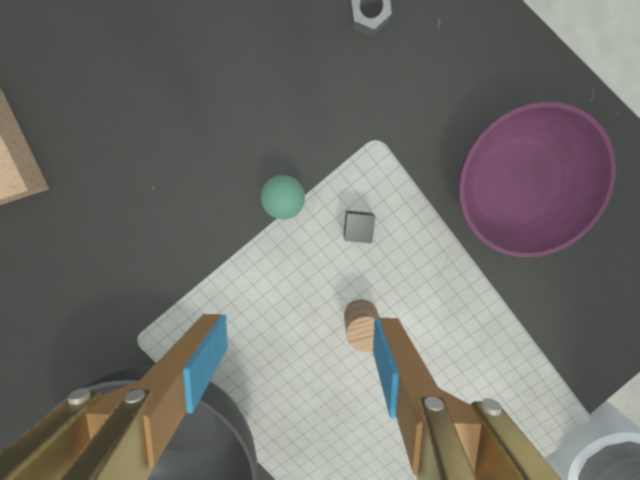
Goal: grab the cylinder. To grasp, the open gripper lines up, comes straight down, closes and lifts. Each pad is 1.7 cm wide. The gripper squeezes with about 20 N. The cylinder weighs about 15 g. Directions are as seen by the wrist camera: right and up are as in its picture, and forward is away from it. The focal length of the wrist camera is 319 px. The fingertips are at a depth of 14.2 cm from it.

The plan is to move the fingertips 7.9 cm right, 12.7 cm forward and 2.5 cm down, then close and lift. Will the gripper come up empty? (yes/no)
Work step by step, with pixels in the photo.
Open fingertips: (364, 318) and (441, 320)
Their height above the table: 1.1 cm
Way in: a finger hits the cylinder at (366, 340).
Answer: yes

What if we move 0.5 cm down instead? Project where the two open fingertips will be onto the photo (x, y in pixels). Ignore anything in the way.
(227, 342) and (373, 346)

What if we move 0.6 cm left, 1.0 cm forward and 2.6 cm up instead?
(221, 271) and (357, 273)

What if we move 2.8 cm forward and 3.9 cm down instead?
(242, 389) and (364, 392)

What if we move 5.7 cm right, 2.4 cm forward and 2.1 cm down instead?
(350, 358) and (475, 360)
